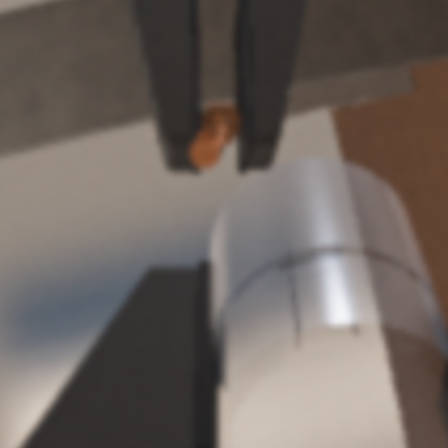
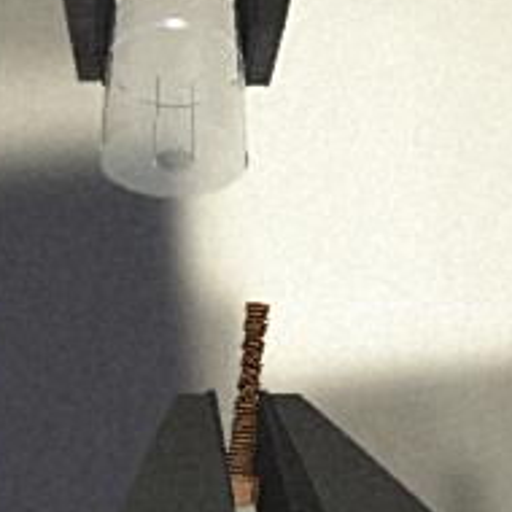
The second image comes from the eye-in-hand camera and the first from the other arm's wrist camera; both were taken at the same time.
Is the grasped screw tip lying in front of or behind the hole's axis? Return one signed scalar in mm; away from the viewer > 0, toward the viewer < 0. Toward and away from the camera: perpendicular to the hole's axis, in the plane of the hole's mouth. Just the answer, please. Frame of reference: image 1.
-1.6

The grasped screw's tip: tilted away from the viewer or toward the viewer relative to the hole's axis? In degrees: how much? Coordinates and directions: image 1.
toward, 15 degrees

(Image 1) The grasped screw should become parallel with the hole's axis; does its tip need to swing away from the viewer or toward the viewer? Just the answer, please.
away
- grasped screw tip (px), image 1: (205, 154)
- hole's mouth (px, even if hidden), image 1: (312, 250)
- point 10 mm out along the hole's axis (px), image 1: (302, 195)
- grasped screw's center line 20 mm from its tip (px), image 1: (220, 124)
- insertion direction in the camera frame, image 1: [0.00, 0.59, -0.81]
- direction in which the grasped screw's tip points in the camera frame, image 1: [-0.09, 0.37, -0.93]
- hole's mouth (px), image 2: (174, 162)
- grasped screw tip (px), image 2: (258, 303)
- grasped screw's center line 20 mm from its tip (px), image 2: (235, 490)
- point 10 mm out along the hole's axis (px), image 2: (172, 238)
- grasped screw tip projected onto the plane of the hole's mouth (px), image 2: (253, 162)
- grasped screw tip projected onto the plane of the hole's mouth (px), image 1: (205, 242)
